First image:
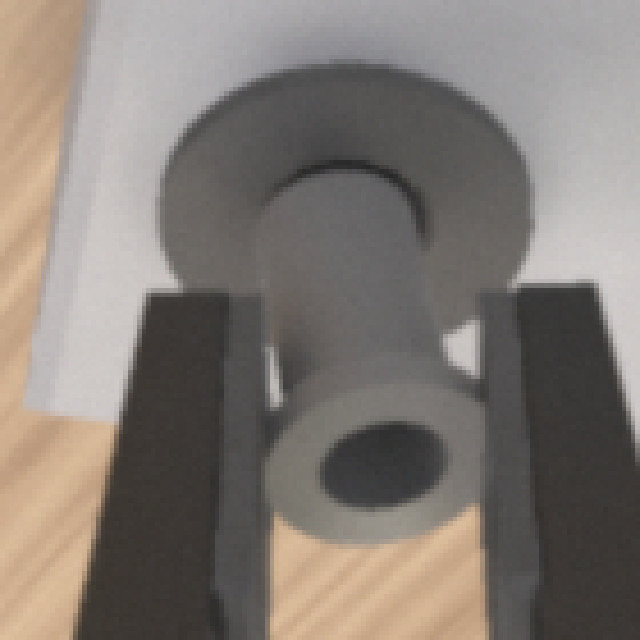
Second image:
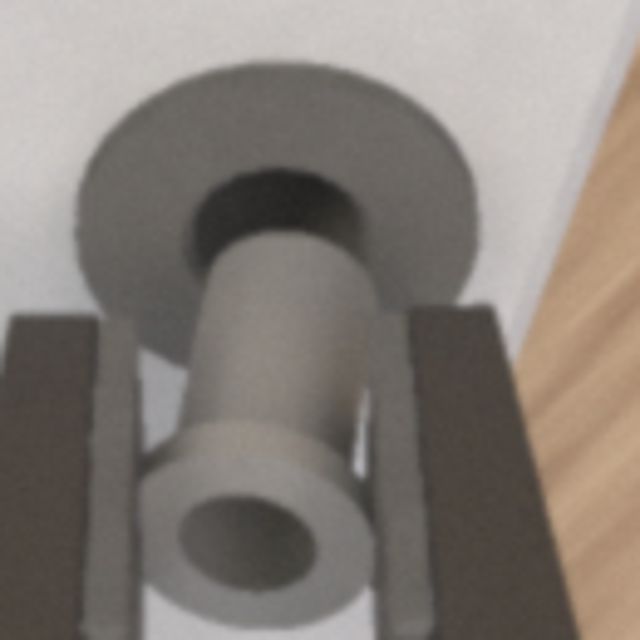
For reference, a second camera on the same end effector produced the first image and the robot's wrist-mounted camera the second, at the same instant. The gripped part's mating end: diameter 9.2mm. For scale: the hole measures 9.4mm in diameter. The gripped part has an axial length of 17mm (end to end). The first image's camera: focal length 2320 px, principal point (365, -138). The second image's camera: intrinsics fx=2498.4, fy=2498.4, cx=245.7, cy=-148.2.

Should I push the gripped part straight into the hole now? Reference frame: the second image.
Not yet. Swing the gripped part's rear end 9° right, pivoting on its tip. Shift the gripped part 0.7 mm left and 2.0 mm closer to the camera. Then guide it straight in.
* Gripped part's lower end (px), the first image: (333, 231)
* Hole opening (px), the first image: (346, 226)
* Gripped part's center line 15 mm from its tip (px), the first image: (376, 431)
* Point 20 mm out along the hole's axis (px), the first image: (347, 497)
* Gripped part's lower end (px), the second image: (291, 297)
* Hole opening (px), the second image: (277, 240)
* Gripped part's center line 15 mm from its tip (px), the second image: (254, 507)
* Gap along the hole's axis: 2.4 mm
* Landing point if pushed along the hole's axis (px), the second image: (290, 267)
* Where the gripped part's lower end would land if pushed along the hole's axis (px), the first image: (333, 202)
